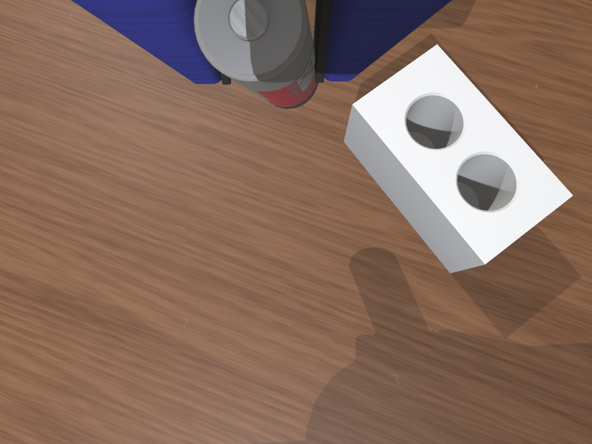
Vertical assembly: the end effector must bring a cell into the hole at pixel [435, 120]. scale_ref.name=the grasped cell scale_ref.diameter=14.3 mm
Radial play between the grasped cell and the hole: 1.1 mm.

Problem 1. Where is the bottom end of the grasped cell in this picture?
(288, 77)
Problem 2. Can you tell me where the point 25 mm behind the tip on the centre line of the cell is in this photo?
(275, 57)
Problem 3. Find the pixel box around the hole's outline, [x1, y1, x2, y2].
[406, 94, 464, 148]
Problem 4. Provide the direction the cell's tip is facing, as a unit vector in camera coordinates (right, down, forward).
[0.08, -0.18, 0.98]
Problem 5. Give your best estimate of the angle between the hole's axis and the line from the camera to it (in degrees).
28
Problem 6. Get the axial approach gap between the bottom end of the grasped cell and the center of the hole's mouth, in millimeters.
25.5
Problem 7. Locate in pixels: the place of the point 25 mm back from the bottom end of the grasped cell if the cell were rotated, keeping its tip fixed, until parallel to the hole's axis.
(283, 5)
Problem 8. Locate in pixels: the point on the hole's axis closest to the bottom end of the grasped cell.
(467, 75)
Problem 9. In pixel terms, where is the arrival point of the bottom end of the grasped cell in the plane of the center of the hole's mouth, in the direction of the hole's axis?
(291, 122)
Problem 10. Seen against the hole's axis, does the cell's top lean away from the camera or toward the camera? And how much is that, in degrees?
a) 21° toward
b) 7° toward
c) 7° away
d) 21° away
a
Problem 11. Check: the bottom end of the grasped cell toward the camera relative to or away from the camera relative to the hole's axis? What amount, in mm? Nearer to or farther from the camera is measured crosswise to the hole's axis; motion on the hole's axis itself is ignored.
12.8 mm toward
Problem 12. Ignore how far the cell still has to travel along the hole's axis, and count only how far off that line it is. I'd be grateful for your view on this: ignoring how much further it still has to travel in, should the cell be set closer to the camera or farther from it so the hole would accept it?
farther
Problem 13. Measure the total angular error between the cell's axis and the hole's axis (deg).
22
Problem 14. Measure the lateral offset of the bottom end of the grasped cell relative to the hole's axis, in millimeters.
41.3
